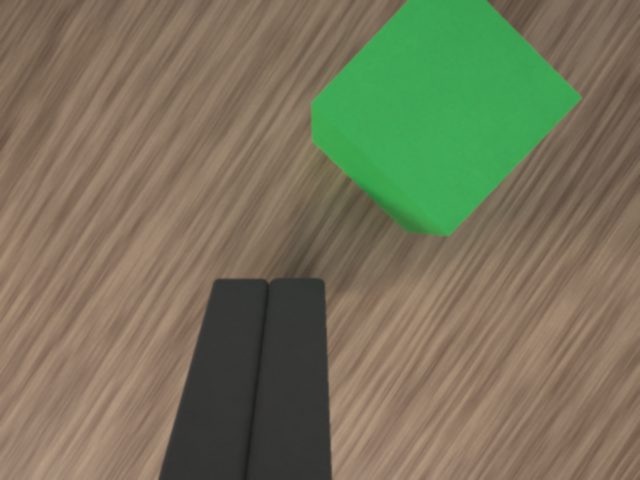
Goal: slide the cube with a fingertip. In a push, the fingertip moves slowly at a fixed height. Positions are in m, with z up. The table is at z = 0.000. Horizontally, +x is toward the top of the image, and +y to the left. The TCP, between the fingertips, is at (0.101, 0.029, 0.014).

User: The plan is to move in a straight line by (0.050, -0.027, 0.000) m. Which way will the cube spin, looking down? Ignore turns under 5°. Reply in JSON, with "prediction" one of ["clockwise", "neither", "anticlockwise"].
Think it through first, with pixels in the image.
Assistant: The push goes from (271, 307) to (383, 99).
In the image, it goes mostly up.
The center of mass is at (422, 123). Projected to the push's height, it's at (417, 127).
The push's line passes left of the center of mass.
Pushing up, left of the center of mass, turns it clockwise.
Answer: {"prediction": "clockwise"}

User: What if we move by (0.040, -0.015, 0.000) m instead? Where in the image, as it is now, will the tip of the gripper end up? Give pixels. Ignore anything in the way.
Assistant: (334, 139)

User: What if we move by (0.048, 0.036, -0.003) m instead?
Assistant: (120, 109)

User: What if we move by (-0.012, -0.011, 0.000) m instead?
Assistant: (318, 354)
